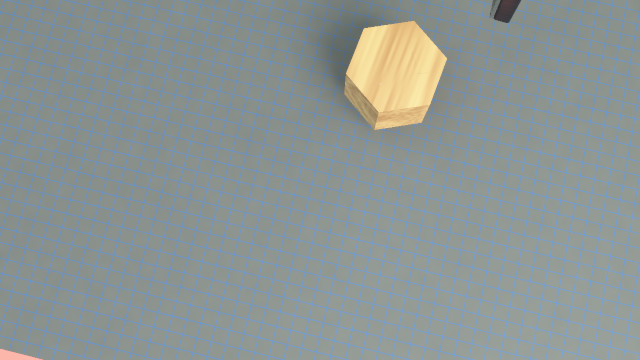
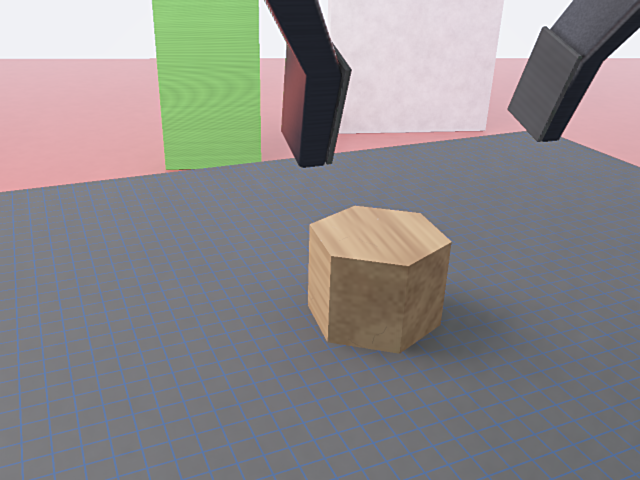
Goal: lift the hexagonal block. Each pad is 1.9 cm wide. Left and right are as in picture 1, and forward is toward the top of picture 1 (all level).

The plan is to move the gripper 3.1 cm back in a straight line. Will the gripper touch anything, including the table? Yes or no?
No
